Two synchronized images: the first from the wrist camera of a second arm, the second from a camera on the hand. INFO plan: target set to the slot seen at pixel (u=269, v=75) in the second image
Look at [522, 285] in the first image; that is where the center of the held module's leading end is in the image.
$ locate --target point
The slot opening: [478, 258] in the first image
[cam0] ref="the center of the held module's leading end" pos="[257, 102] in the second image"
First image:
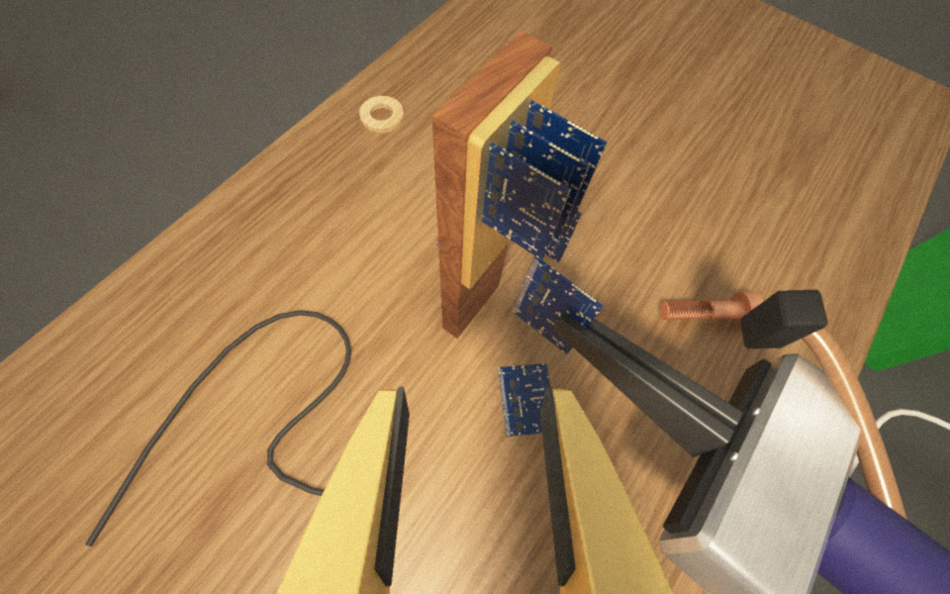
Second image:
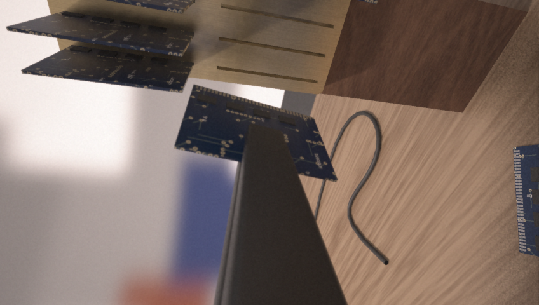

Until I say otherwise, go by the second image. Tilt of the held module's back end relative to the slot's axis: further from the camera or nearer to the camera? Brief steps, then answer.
Leading end at [257, 102]
20 mm back along its center line: [259, 123]
If it were straight, that would be at [260, 120]
The difference has a component of 2.6 px further from the camera
At about 1.8 px/mm, that's 2.6 / 1.8 = 1.4 mm
Its back end leans asin(1.4 / 20) = 4° that way, so its leading end points nearer to the camera
=> further

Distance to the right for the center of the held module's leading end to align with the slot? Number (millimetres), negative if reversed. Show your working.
Leading end at [257, 102], slot at [269, 75]
Gap along the axis ≈ 39.2 mm
Pushed straight in, it lands at [252, 78]
Its miss has a component of 16.6 px to the left
Scale that way ≈ 1.49 px/mm
Offset = 16.6 / 1.49 = 11.1 mm
=> 11.1

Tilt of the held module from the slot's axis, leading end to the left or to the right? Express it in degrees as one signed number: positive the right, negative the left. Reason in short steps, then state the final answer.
Leading end at [257, 102]
20 mm back along its center line: [259, 123]
If it were straight, that would be at [260, 120]
The difference has a component of 1.9 px to the left
At about 2.04 px/mm, that's 1.9 / 2.04 = 0.9 mm
Its back end leans asin(0.9 / 20) = 3° that way, so its leading end points to the right
=> 3

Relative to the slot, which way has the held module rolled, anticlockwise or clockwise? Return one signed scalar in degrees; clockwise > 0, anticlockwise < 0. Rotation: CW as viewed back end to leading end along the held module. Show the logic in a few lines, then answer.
Across its leading end, its midline runs from [196, 86] to [311, 117]
Matched to the slot, that would run from [195, 94] to [314, 110]
So it's rolled about 9° clockwise
=> 9
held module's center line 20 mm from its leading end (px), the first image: [546, 303]
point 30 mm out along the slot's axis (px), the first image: [512, 281]
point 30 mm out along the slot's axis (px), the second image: [274, 92]
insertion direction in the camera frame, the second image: [-0.11, -0.57, 0.81]
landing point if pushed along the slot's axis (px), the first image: [476, 255]
